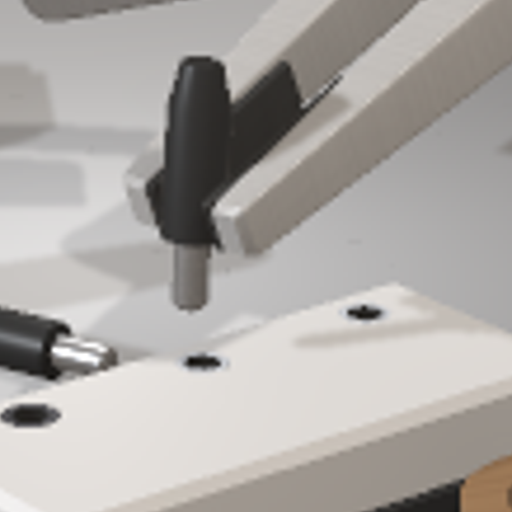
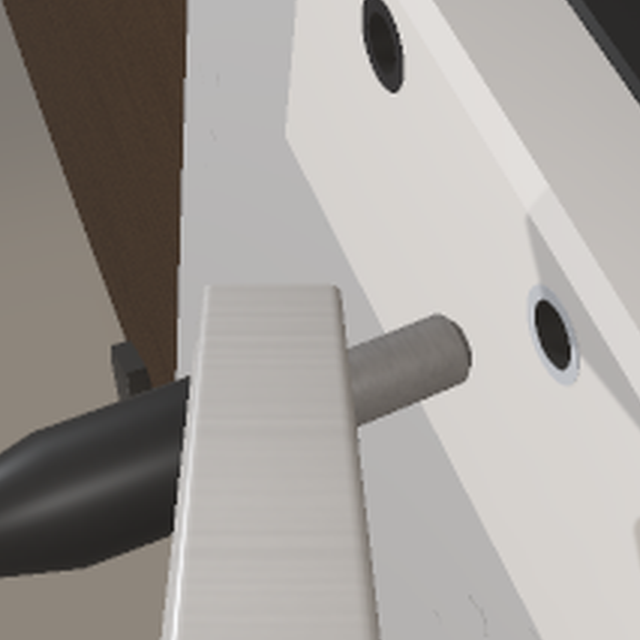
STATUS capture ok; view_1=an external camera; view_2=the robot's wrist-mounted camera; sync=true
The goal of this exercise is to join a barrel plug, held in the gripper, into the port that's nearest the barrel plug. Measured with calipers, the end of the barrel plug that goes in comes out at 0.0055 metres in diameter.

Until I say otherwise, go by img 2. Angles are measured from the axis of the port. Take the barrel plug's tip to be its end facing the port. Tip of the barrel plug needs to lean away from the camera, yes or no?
No

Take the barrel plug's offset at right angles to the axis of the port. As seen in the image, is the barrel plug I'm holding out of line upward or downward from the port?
upward

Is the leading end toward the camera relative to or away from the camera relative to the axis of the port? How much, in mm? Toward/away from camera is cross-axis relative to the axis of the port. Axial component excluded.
toward, 2.1 mm

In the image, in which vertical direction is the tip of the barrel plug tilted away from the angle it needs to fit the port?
Up

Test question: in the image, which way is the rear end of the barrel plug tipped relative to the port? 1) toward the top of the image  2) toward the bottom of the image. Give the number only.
2
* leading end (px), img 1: (189, 307)
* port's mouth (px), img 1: (202, 362)
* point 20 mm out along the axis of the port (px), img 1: (201, 237)
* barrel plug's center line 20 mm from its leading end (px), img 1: (196, 179)
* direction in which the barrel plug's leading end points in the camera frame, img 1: [-0.04, 0.99, 0.14]
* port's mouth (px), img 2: (552, 335)
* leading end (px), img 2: (458, 344)
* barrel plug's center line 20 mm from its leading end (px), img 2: (208, 444)
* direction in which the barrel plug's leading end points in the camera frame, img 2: [0.90, -0.27, 0.36]
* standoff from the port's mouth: 8.2 mm
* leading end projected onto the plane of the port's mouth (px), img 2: (556, 311)
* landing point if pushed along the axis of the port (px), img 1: (190, 358)

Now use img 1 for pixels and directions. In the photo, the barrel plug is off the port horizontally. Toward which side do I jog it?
The right side

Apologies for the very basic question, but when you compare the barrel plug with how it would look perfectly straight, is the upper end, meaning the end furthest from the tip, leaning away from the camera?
Yes

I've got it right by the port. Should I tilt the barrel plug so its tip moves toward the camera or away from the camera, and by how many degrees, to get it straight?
Tip away from the camera, 4°

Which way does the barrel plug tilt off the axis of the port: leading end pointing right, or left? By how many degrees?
left, 4°
